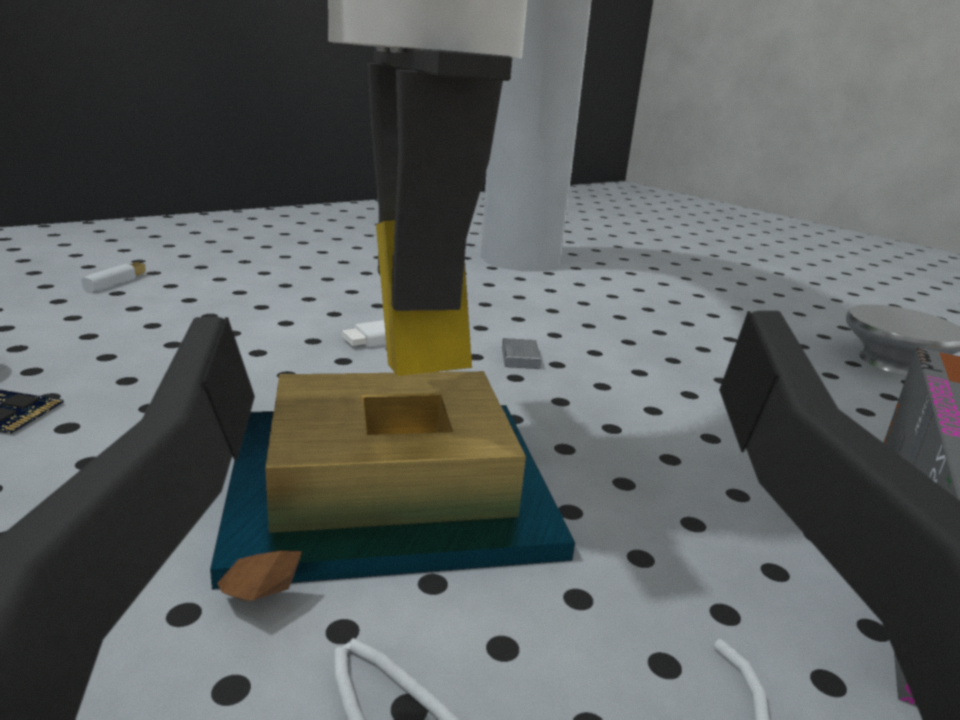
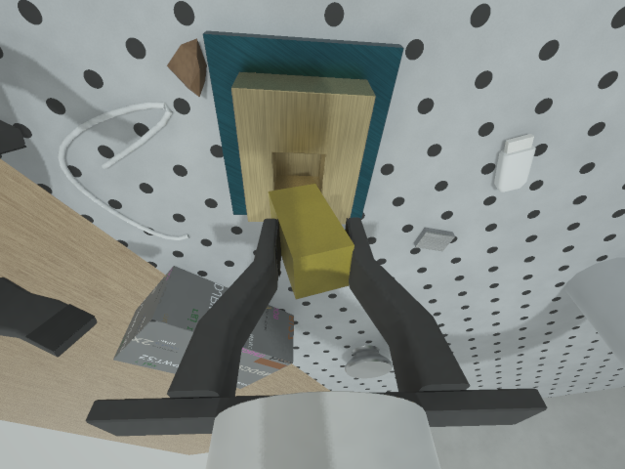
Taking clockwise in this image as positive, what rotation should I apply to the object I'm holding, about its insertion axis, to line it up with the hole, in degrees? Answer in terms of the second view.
+3°
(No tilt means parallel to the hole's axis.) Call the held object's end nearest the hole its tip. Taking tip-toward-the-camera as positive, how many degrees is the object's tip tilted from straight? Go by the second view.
-5 degrees
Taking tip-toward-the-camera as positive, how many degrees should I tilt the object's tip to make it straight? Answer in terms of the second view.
5 degrees
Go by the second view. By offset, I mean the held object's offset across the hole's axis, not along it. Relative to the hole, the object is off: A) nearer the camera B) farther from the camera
B
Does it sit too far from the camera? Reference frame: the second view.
Yes.
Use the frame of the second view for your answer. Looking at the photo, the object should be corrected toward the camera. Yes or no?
Yes
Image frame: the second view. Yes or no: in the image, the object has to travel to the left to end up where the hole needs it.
No
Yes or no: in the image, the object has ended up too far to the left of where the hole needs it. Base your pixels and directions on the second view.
Yes
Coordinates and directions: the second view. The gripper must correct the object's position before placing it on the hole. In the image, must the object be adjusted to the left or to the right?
To the right
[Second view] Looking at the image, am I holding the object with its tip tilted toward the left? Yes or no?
Yes
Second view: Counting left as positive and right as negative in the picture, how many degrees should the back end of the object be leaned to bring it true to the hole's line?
16°
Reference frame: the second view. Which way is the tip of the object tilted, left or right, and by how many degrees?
Left, 16 degrees
